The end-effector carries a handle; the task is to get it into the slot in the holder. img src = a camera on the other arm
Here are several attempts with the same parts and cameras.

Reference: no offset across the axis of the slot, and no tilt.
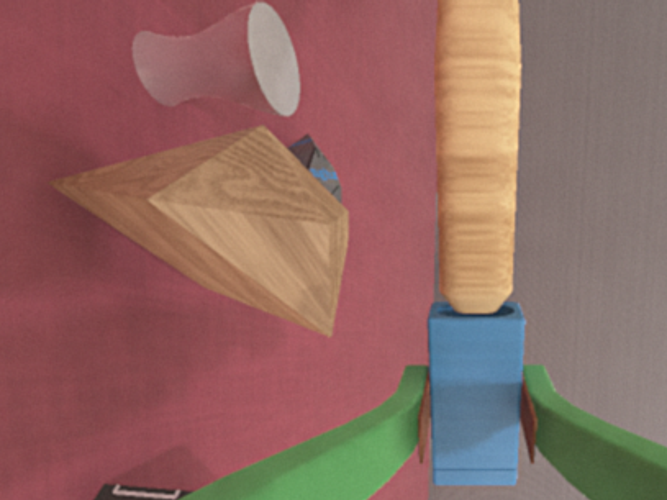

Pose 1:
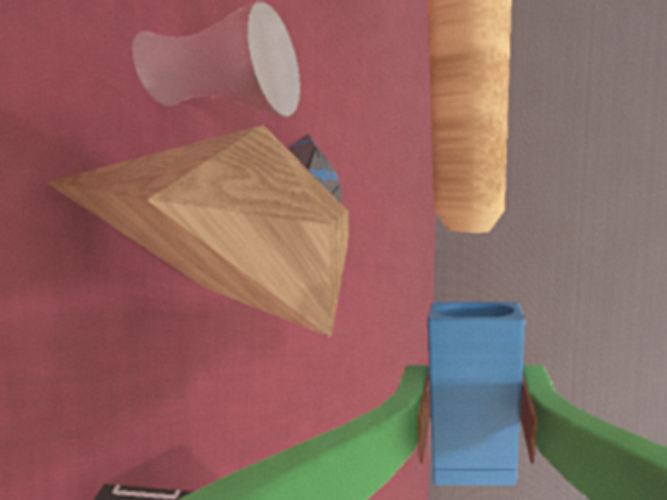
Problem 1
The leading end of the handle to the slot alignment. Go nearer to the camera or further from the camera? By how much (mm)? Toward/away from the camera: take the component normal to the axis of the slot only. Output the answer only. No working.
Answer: 3 mm nearer

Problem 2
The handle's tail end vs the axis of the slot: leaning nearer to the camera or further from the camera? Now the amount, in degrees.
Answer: 0°

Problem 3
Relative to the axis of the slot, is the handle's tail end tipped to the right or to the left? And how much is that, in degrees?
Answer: 0°

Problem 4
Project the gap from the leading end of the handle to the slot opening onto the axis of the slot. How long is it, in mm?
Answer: 16 mm

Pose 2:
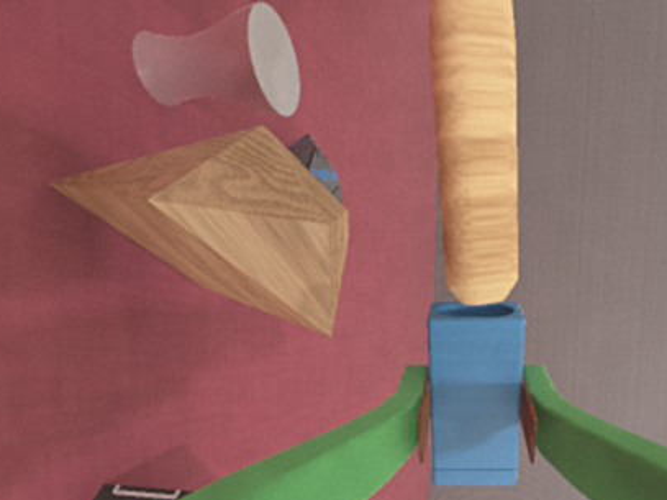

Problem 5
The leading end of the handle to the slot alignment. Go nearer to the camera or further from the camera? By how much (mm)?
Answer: 3 mm further

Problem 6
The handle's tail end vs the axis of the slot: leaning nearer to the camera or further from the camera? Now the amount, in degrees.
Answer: 3° further

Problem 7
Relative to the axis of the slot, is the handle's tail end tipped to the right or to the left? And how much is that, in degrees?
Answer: 3° left

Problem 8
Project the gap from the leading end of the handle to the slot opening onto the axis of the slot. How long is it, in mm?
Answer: 3 mm
